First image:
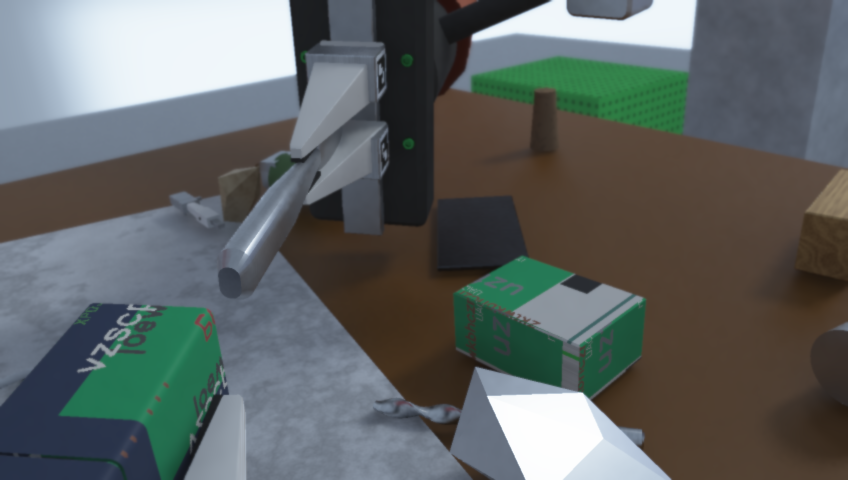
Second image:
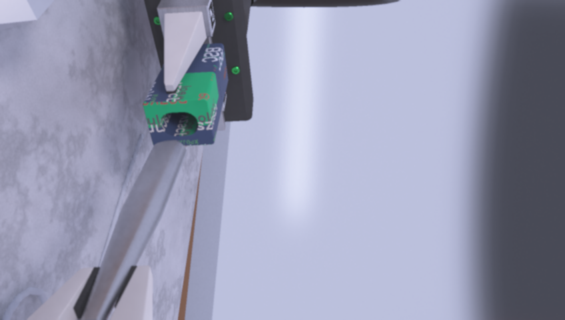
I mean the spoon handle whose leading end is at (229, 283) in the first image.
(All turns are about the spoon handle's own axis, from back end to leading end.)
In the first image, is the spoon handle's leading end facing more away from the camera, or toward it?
Toward
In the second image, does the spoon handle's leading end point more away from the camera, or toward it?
Away
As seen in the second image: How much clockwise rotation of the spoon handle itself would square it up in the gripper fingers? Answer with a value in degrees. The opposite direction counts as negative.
3
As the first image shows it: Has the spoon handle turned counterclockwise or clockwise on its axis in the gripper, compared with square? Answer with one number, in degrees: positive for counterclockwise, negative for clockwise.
-3
